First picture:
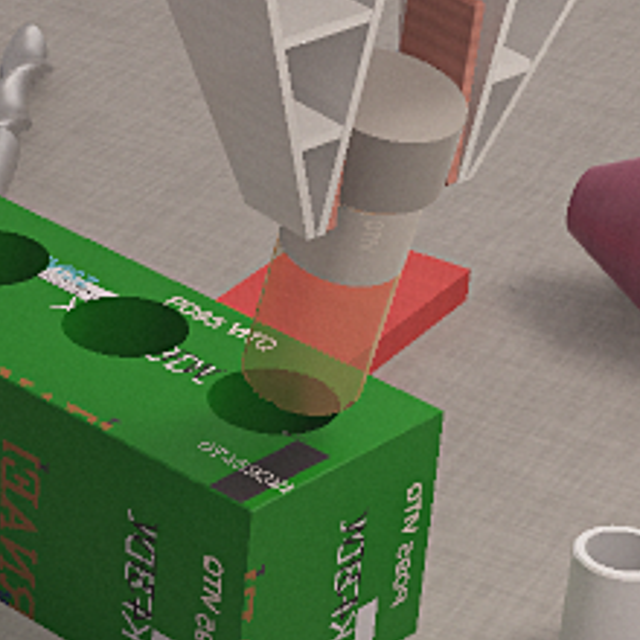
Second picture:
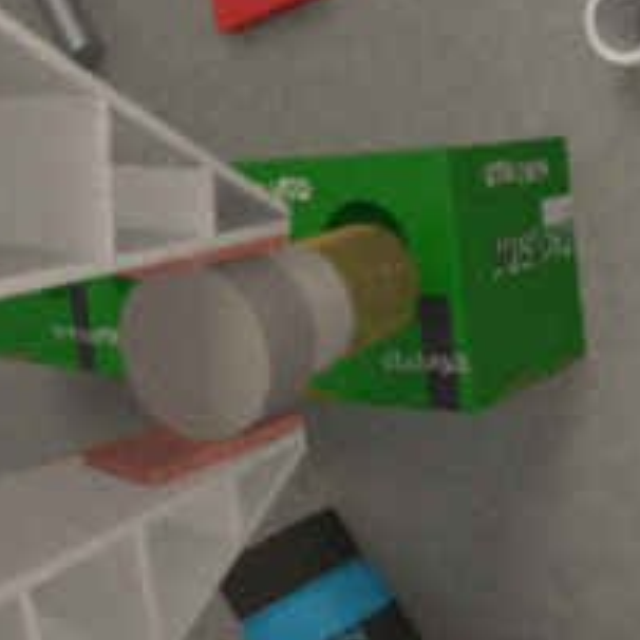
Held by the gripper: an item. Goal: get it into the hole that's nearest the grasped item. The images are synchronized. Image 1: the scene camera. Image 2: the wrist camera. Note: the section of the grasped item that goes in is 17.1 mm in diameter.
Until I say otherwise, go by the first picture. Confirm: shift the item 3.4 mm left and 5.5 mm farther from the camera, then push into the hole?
No. Tilt the item's tail end 9° left and 9° farther from the camera, pivoting on its tip. Then make that move, and push it straight in.
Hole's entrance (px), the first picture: x=273, y=400
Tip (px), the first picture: x=300, y=379
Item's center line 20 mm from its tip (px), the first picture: x=336, y=264
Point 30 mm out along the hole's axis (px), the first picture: x=290, y=207
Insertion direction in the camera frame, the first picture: [-0.02, 0.83, 0.55]
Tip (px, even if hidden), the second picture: x=369, y=279
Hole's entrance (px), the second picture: x=364, y=259
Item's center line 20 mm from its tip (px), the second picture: x=306, y=305
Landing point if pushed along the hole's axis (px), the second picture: x=397, y=272
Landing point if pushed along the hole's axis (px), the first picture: x=296, y=422
